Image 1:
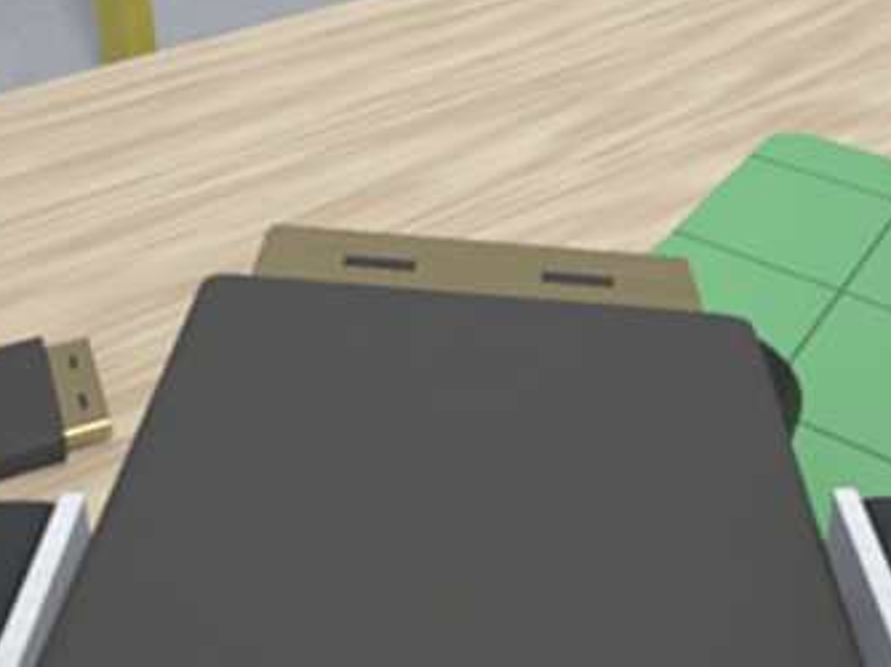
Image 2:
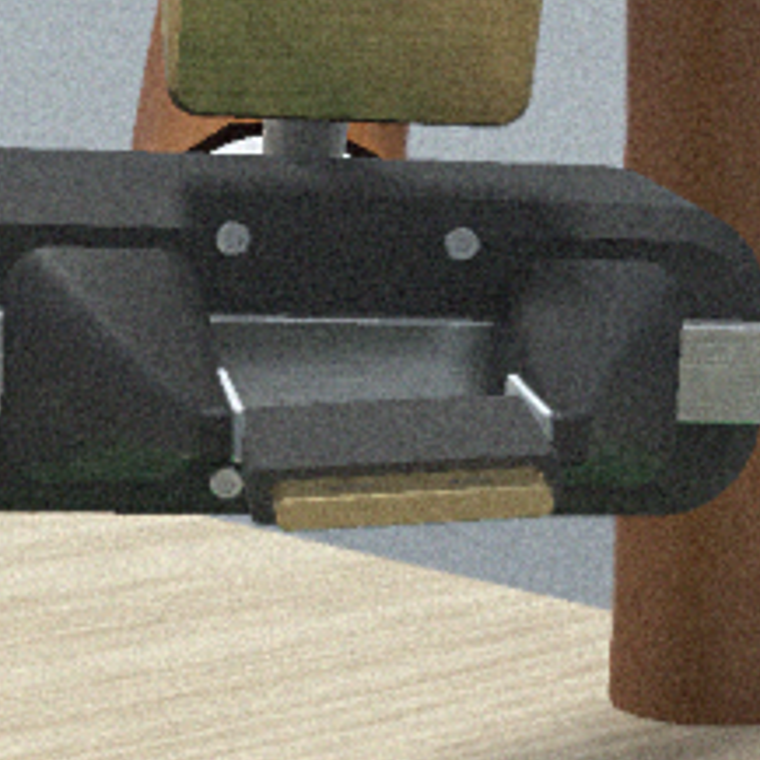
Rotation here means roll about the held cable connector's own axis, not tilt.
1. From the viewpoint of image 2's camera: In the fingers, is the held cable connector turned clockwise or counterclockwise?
counterclockwise
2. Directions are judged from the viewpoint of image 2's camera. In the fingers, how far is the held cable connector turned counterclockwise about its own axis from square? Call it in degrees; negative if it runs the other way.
+4.2
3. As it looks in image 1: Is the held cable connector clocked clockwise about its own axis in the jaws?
yes
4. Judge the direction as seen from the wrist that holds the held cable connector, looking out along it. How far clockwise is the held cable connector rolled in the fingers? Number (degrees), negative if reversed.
+4.2
